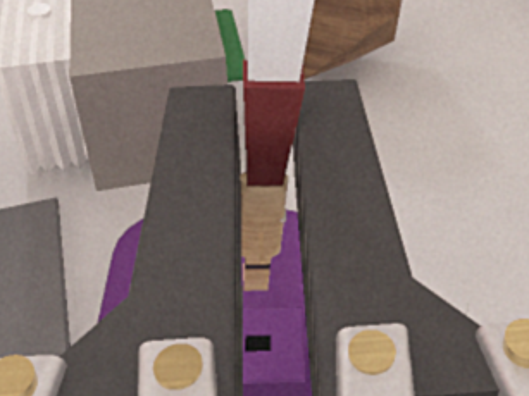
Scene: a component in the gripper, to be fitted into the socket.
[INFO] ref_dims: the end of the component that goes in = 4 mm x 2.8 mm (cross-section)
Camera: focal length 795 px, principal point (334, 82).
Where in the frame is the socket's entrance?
(258, 343)

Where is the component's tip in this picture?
(255, 283)

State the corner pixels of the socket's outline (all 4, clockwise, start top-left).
(245, 335), (271, 334), (271, 351), (244, 352)

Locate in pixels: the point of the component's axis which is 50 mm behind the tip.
(273, 70)

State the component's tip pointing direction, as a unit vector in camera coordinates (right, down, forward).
[-0.11, 0.71, 0.69]

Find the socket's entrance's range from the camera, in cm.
14.7 cm

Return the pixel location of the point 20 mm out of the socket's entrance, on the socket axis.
(253, 270)

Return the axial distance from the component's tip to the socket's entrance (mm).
12 mm

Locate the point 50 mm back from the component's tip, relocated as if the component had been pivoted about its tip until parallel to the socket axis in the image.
(239, 43)

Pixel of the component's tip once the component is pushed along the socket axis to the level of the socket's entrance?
(258, 325)

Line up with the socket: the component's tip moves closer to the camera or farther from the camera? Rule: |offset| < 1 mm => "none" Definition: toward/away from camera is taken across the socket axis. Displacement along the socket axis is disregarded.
closer

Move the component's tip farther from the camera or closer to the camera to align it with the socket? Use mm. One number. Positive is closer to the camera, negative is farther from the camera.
4

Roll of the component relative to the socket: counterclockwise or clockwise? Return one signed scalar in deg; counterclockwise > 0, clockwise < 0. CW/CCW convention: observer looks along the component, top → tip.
3

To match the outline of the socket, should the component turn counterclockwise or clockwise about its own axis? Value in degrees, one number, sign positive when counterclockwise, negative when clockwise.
-3

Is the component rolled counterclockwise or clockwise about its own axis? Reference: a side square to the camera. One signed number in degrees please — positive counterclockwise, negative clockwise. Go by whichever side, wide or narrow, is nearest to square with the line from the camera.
5

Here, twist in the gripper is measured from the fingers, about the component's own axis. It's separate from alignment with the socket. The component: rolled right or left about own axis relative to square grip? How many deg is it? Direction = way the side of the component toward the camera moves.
0°

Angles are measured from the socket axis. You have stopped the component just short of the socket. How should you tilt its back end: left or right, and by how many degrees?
Left, 5°

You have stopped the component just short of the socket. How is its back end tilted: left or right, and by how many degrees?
Right, 5°

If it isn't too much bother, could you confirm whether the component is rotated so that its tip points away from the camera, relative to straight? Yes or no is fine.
Yes

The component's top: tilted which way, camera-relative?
Toward the camera.

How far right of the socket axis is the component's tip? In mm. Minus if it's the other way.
0

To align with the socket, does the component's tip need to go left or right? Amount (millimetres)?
0 mm
